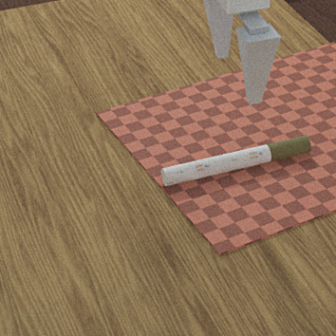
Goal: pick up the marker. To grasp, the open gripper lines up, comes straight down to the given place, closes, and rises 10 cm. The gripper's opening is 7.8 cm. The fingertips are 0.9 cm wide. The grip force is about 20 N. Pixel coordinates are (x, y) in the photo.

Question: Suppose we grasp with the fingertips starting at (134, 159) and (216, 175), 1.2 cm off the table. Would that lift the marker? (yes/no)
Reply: no
